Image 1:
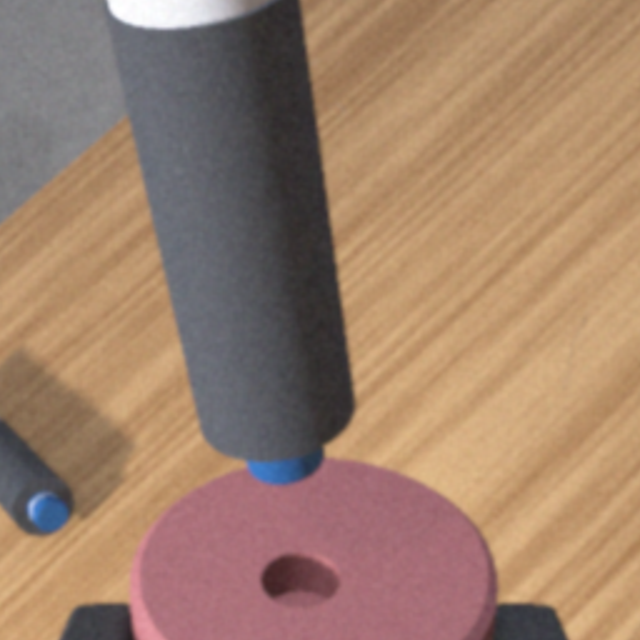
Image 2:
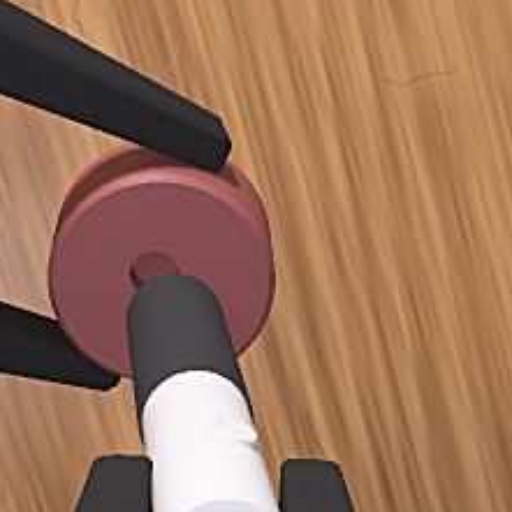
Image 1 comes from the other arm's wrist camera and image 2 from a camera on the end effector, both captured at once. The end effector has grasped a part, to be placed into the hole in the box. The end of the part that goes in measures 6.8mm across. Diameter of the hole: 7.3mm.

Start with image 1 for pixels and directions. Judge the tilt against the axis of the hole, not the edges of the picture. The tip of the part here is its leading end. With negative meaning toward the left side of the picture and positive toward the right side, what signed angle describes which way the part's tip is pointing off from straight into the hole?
+7.6°
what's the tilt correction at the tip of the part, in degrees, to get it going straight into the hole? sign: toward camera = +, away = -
-1.9°
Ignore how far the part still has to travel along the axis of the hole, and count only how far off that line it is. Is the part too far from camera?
Yes
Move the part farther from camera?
No
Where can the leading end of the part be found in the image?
[286, 461]
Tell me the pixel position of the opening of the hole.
[300, 579]
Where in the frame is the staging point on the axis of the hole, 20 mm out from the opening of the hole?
[299, 398]
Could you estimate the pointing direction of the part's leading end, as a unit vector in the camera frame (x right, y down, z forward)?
[0.13, 0.70, 0.70]
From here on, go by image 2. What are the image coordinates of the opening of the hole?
[154, 274]
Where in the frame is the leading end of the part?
[171, 308]
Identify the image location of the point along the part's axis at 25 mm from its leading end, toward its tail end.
[185, 373]
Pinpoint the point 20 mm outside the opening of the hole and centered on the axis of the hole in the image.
[151, 335]
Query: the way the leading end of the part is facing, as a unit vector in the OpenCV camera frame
[-0.09, -0.43, 0.90]
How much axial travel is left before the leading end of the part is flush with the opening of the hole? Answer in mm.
11.6 mm
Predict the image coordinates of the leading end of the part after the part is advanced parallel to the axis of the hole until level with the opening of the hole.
[172, 274]
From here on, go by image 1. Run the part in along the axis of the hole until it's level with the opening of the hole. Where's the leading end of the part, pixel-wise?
[288, 561]
